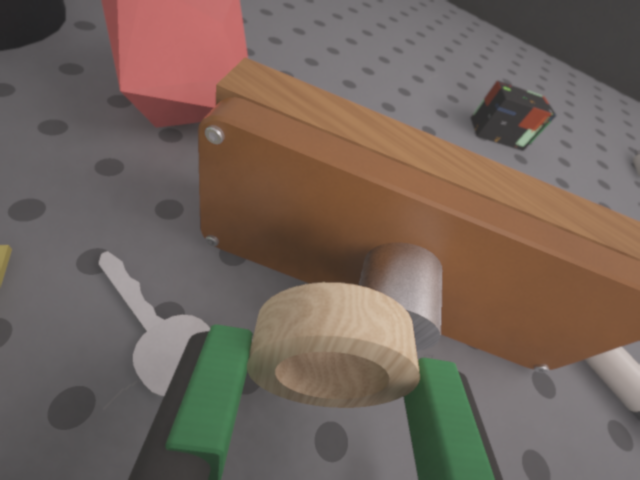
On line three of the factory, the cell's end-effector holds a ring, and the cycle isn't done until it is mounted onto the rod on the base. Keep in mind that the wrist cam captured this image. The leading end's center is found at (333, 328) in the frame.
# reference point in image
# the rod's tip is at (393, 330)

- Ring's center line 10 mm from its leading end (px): (332, 366)
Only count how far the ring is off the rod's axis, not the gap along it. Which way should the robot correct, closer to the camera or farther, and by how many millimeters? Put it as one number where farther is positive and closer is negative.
+8.8 mm
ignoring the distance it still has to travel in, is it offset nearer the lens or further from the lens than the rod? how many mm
nearer the lens, 8.8 mm
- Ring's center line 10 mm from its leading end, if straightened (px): (324, 366)
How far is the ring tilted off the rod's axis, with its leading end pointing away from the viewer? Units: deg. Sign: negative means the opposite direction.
4
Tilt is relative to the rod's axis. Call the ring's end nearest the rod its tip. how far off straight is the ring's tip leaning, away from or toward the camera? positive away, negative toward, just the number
+4°
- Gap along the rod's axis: 7.9 mm
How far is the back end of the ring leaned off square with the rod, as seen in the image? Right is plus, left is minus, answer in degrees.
11°
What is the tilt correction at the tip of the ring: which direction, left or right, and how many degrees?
Right, 11°
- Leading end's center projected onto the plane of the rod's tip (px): (340, 302)
